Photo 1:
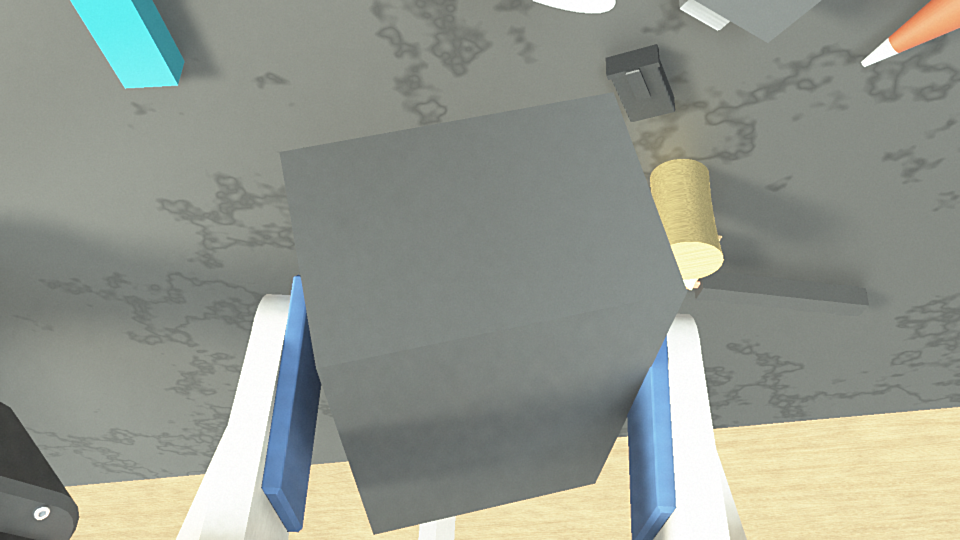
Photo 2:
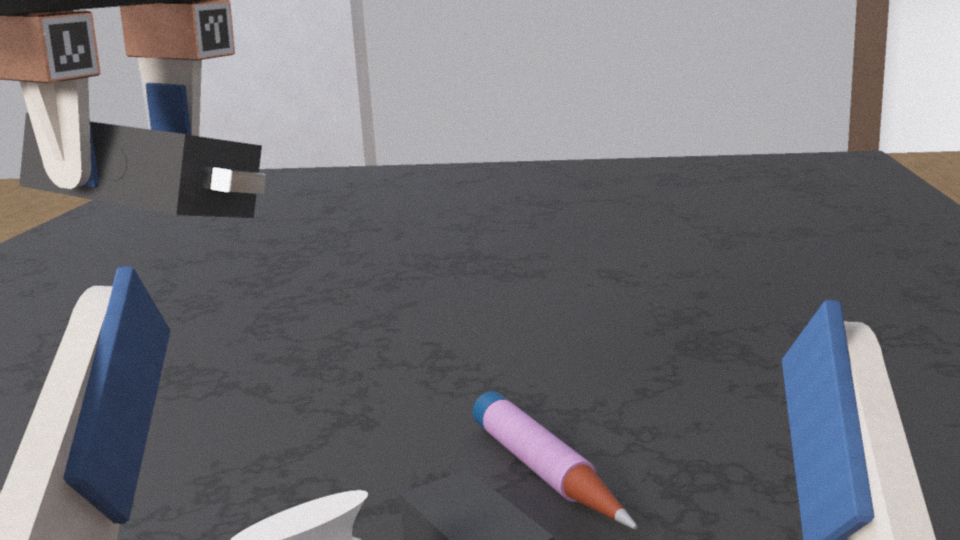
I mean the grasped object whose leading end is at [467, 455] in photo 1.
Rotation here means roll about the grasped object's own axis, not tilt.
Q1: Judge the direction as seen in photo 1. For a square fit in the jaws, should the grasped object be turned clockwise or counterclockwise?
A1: clockwise
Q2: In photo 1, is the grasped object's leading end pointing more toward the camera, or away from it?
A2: away
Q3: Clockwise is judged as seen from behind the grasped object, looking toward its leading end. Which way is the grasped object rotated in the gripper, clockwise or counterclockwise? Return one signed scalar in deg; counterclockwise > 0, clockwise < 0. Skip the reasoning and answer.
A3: 16
